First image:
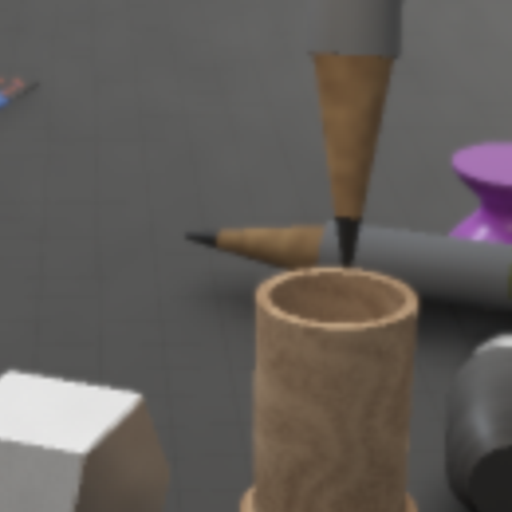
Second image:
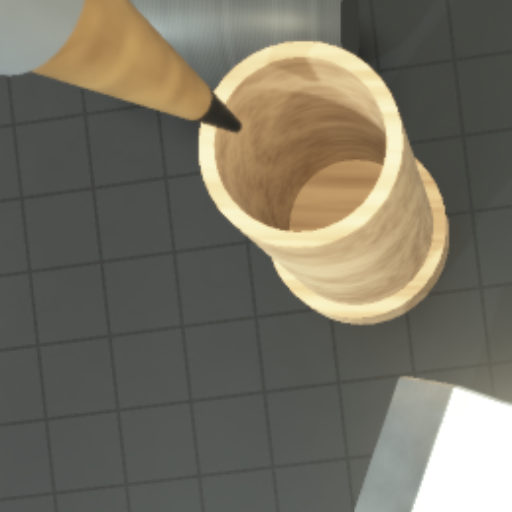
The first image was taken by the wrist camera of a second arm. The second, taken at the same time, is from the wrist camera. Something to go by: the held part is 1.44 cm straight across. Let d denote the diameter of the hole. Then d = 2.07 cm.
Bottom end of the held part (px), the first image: [347, 269]
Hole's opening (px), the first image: [337, 297]
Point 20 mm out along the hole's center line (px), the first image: [341, 170]
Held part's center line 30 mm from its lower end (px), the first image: [353, 72]
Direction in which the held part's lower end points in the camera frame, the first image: [-0.04, 0.99, 0.17]
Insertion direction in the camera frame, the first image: [-0.06, 0.90, 0.42]
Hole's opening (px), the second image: [299, 144]
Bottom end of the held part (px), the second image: [236, 126]
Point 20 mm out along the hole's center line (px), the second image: [250, 70]
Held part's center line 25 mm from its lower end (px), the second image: [82, 29]
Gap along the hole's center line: 1.9 mm
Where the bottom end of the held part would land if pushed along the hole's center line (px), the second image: [241, 132]
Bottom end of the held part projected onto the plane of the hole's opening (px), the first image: [346, 280]
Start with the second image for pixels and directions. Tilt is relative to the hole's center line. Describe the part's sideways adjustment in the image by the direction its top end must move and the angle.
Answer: Right, 16°
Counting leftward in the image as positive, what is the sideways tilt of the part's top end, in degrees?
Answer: 16°
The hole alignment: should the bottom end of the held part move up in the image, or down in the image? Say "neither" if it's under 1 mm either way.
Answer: Down
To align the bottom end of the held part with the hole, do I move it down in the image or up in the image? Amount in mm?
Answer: Down, 1.6 mm
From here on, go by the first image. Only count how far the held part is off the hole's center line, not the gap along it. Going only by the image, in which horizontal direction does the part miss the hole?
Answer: Rightward
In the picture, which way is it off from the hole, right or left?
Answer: right
